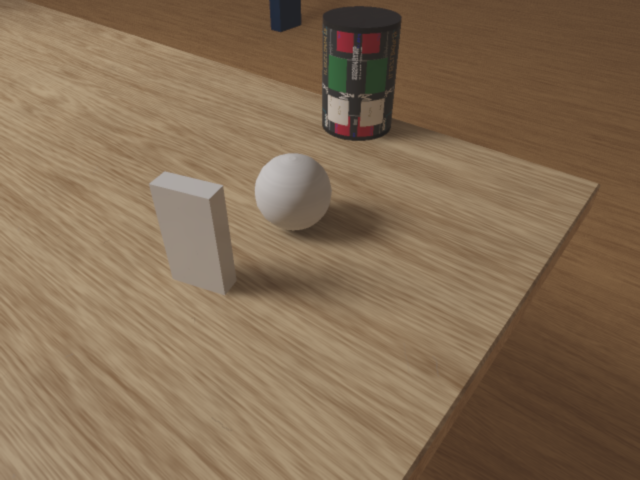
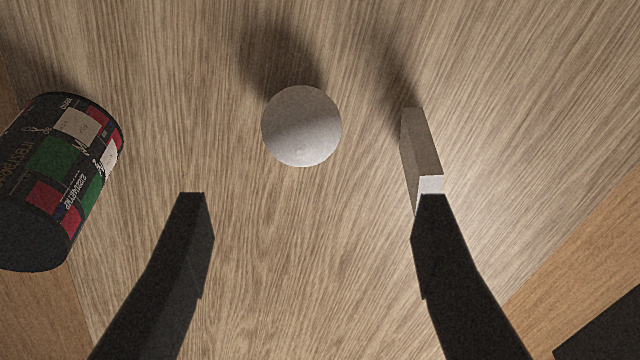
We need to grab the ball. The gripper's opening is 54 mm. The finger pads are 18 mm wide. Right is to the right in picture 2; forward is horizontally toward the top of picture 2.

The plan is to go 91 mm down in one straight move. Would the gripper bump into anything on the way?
No
